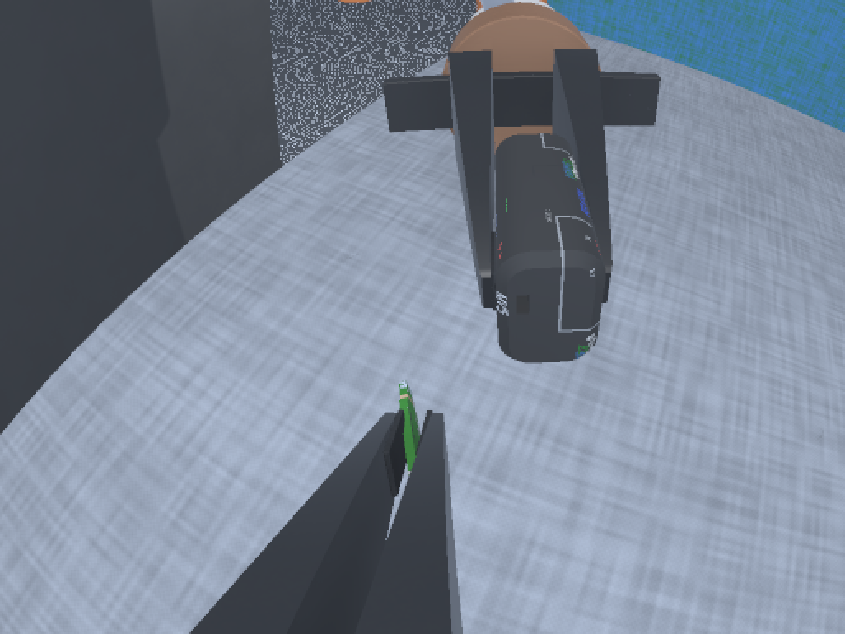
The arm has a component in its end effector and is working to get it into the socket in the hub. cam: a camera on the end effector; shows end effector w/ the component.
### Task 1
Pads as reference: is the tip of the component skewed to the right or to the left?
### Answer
left
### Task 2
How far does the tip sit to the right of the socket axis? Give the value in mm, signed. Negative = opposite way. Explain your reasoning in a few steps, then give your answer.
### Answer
Tip at (405, 386), socket at (522, 304)
Gap along the axis ≈ 1.0 mm
Pushed straight in, it lands at (405, 382)
Its miss has a component of 112.5 px to the left
Scale that way ≈ 4.89 px/mm
Offset = 112.5 / 4.89 = 23.0 mm
Final answer: -23.0
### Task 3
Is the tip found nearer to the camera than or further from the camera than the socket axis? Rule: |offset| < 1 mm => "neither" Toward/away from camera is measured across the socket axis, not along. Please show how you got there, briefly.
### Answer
Tip at (405, 386), socket at (522, 304)
Gap along the axis ≈ 1.0 mm
Pushed straight in, it lands at (405, 382)
Its miss has a component of 85.1 px further from the camera
Scale that way ≈ 3.23 px/mm
Offset = 85.1 / 3.23 = 26.3 mm
Final answer: further
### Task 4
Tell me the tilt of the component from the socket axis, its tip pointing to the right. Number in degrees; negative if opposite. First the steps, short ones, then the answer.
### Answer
Tip at (405, 386)
10 mm back along its center line: (410, 422)
If it were straight, that would be at (400, 423)
The difference has a component of 9.8 px to the right
At about 4.74 px/mm, that's 9.8 / 4.74 = 2.1 mm
Its rear end leans asin(2.1 / 10) = 12° that way, so its tip points to the left
Final answer: -12
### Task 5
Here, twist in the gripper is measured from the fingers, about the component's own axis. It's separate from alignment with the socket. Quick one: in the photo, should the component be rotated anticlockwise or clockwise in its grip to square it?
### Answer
It should be rotated clockwise in its grip.
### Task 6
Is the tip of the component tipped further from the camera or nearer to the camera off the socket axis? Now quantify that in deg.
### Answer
further, 3°
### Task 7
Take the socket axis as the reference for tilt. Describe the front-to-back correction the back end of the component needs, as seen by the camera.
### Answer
Leaning away from the camera
